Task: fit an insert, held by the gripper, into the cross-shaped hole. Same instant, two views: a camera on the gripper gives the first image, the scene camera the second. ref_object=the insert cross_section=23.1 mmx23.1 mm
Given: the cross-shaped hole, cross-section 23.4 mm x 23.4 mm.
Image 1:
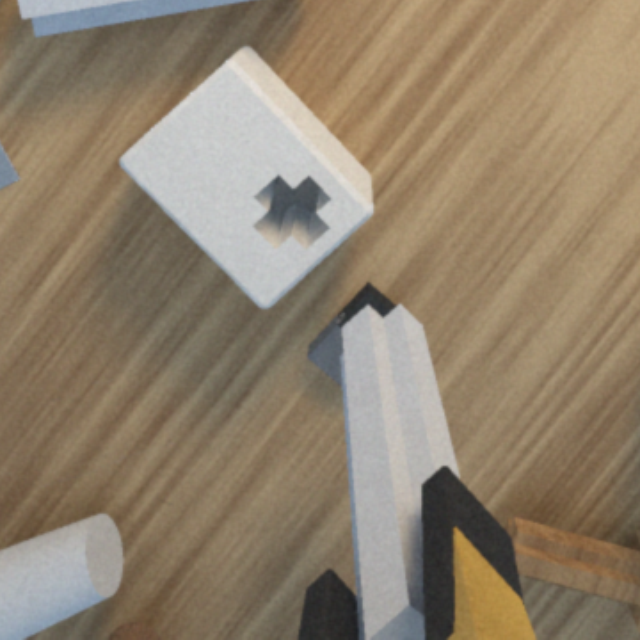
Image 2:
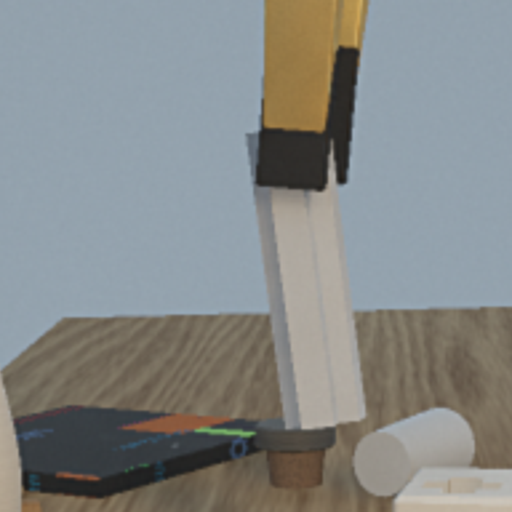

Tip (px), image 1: [381, 340]
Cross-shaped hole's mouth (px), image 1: [292, 212]
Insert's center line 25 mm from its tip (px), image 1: [391, 402]
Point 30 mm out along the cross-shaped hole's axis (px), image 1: [282, 252]
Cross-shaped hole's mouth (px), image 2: [462, 485]
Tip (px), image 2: [326, 422]
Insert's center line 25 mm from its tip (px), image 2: [315, 340]
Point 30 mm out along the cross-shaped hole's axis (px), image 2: [463, 385]
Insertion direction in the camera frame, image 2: [0.04, 0.96, 0.29]
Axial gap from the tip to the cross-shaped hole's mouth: 18 mm
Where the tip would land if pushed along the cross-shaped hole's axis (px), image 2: [326, 481]
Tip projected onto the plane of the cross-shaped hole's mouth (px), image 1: [379, 310]

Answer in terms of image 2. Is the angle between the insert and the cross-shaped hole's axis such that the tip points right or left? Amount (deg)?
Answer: 7° right

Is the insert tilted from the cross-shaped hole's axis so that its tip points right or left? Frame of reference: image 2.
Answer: Right

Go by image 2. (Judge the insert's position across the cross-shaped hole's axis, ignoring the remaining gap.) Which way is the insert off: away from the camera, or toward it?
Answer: away

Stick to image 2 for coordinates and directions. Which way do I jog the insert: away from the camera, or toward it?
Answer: toward

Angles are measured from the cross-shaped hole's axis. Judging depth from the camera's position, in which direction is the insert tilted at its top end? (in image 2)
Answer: Away from the camera's position

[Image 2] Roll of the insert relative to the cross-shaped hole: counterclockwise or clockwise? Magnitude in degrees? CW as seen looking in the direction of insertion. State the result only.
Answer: 0°

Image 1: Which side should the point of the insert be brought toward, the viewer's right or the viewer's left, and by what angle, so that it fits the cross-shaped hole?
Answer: The viewer's right, 4°
